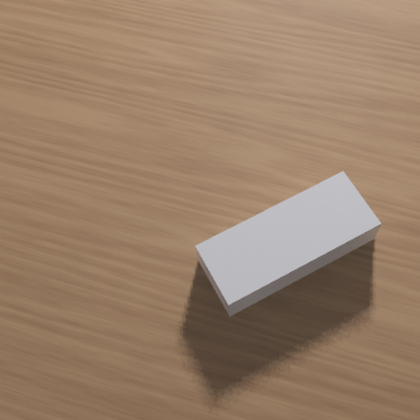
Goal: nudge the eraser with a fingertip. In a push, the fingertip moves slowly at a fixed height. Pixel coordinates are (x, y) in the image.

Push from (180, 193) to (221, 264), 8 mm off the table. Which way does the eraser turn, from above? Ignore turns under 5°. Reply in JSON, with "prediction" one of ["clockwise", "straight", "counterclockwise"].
{"prediction": "counterclockwise"}
